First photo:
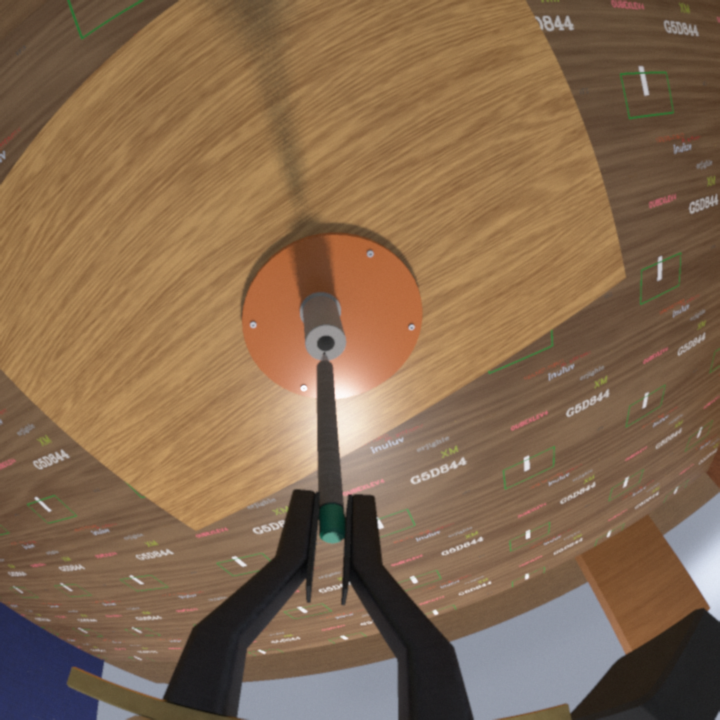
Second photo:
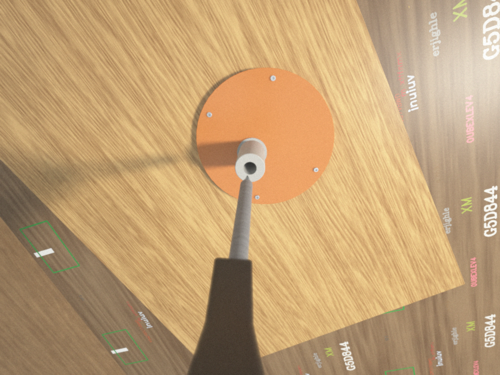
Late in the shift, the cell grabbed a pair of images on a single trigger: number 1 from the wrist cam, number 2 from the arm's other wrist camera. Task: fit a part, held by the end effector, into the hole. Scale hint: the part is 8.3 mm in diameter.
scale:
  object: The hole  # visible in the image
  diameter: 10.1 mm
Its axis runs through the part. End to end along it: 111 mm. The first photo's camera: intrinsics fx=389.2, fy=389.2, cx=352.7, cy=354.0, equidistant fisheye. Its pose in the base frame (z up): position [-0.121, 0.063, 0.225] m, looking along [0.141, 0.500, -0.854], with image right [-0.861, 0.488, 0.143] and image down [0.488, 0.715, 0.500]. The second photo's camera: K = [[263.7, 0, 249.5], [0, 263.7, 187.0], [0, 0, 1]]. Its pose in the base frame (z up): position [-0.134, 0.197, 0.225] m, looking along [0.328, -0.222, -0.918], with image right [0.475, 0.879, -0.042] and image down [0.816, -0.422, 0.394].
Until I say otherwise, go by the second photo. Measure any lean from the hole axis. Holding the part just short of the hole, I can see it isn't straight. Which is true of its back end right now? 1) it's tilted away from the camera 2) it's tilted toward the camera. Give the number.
1

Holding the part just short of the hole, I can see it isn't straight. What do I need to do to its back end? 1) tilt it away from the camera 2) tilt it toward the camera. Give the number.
2

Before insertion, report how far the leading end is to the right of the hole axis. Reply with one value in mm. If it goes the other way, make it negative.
-1.0

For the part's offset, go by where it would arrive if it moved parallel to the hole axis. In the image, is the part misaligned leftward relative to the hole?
Yes

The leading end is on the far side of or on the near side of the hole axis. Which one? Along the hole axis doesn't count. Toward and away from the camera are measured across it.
far side

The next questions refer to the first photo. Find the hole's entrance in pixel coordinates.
(325, 343)

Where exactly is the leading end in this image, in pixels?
(324, 352)

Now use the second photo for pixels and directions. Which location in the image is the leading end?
(247, 176)

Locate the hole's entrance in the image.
(249, 168)

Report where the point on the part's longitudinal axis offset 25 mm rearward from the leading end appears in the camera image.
(245, 192)

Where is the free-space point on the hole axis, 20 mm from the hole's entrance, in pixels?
(248, 177)

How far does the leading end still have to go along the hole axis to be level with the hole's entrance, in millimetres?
12.0 mm

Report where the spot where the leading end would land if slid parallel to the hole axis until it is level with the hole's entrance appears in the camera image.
(248, 170)

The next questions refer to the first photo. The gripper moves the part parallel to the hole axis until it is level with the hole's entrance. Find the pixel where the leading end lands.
(322, 341)
